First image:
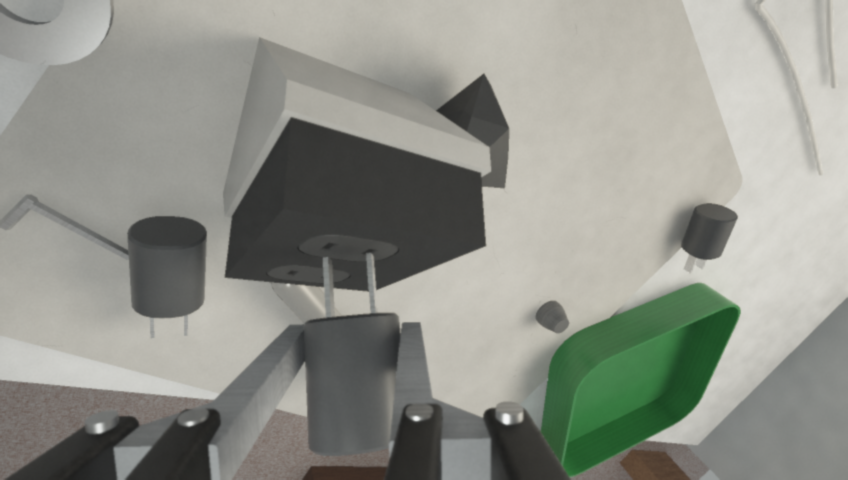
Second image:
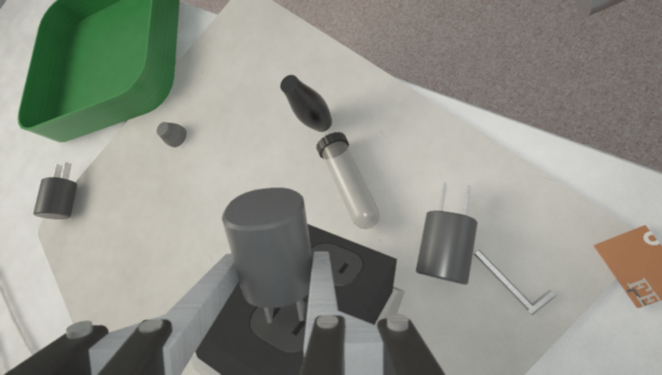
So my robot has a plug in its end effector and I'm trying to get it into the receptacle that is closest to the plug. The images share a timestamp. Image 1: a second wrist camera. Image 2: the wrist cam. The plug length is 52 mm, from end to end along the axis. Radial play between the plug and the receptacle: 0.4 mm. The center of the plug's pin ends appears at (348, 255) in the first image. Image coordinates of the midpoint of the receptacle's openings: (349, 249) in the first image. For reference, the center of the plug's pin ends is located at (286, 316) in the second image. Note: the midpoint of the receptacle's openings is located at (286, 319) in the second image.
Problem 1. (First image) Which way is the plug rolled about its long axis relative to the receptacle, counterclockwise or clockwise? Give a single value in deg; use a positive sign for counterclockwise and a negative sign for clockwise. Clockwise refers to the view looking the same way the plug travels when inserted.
32.1
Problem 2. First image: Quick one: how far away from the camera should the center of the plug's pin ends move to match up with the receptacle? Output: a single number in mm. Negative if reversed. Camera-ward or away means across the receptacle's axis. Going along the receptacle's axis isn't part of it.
0
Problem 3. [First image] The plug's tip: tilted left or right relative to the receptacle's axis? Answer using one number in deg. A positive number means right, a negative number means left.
-5.2
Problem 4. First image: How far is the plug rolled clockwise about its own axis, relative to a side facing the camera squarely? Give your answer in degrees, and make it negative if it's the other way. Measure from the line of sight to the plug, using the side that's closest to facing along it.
-8.1
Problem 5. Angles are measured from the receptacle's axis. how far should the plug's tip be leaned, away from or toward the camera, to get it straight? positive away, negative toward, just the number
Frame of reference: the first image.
+5.3°
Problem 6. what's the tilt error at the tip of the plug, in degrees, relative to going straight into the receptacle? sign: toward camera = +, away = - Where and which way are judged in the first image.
+5.3°
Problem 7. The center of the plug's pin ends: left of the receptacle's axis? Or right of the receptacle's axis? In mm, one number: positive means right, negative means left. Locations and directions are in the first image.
0
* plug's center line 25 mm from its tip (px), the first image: (353, 341)
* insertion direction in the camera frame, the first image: [-0.02, -0.95, 0.31]
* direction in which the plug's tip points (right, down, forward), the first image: [-0.10, -0.97, 0.21]
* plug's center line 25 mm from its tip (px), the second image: (276, 268)
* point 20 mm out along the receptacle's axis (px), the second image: (282, 286)
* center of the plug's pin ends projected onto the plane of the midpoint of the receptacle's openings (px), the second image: (286, 319)
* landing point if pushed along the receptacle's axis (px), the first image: (348, 250)
